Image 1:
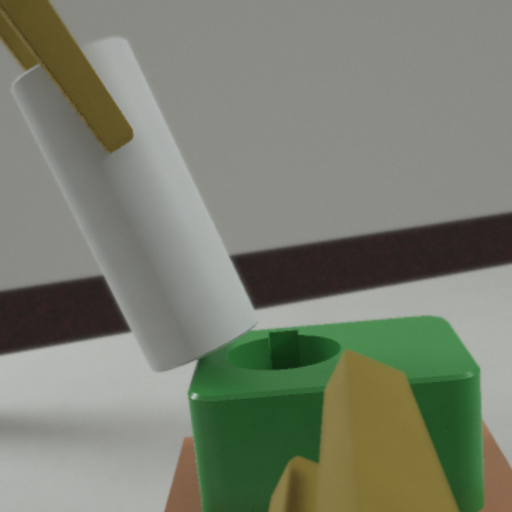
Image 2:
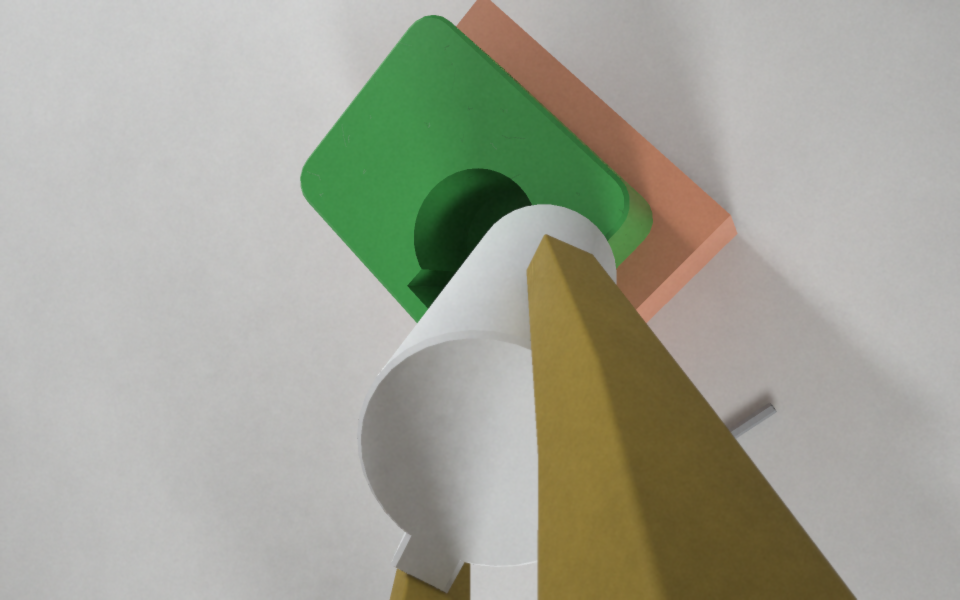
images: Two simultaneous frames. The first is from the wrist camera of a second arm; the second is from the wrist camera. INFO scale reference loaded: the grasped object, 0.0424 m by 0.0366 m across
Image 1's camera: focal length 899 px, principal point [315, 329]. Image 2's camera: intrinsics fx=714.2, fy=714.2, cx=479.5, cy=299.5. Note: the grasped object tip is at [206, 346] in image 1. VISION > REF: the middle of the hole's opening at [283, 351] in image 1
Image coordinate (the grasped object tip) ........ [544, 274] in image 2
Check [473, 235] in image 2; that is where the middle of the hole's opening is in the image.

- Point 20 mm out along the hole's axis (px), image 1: [277, 291]
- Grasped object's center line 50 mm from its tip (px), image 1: [134, 198]
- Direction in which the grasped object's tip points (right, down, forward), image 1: [0.41, 0.89, 0.18]
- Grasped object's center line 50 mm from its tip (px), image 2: [521, 344]
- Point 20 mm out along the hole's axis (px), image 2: [444, 229]
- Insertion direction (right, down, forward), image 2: [0.36, -0.01, 0.93]
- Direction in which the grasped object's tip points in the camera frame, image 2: [0.17, -0.30, 0.94]
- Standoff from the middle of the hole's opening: 6.2 mm
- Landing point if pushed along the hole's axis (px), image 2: [550, 274]
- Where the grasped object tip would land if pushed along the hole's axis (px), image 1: [208, 365]

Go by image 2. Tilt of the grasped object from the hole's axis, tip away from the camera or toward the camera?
Away

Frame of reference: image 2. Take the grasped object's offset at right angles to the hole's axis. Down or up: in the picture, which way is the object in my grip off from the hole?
down

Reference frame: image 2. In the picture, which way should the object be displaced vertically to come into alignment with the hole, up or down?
Up

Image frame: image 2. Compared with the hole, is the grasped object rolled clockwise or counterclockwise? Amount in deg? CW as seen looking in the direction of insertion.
Counterclockwise, 15°

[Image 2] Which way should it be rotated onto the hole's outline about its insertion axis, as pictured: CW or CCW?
CW

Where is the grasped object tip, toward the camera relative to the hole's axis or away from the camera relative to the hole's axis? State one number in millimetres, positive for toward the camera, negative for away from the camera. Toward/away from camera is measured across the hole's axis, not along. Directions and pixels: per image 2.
23.7

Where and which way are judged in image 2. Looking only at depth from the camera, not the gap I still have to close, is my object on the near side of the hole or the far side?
It's on the near side.

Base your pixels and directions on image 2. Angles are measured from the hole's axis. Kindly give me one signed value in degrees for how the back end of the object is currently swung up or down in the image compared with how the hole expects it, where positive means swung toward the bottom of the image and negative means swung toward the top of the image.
+15°

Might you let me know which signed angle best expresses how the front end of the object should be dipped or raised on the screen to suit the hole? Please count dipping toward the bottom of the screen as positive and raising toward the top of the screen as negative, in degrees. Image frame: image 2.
+15°

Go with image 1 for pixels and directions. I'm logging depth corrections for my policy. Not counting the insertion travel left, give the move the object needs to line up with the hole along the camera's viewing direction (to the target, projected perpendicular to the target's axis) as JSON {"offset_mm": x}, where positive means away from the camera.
{"offset_mm": 6.0}
